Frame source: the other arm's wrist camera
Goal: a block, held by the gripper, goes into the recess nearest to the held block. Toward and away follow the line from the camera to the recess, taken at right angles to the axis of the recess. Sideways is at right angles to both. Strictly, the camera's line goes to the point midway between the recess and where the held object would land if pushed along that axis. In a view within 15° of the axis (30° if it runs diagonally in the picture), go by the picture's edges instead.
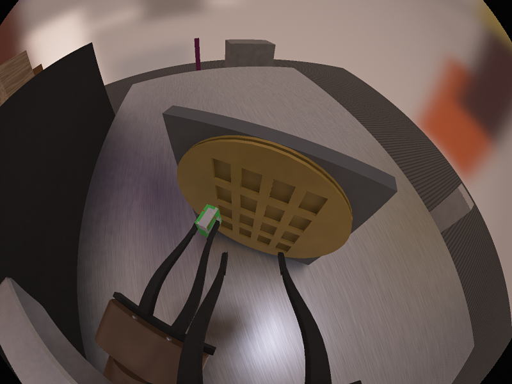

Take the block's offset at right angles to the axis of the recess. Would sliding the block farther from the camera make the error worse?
No
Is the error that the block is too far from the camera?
No
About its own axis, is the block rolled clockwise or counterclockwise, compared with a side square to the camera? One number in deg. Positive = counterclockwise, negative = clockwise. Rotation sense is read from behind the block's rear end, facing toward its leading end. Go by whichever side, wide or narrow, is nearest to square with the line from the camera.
+26.1
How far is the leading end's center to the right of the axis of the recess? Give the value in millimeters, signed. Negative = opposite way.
+1.0
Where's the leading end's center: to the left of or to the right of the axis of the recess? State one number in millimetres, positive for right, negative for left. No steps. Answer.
+1.0
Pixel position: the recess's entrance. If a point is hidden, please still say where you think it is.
x=223, y=195
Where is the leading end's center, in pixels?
x=215, y=212
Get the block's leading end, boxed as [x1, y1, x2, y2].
[207, 204, 221, 220]
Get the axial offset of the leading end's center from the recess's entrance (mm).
26.1
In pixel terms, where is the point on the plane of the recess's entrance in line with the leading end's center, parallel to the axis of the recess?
x=226, y=193
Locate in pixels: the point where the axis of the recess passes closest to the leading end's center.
x=212, y=214
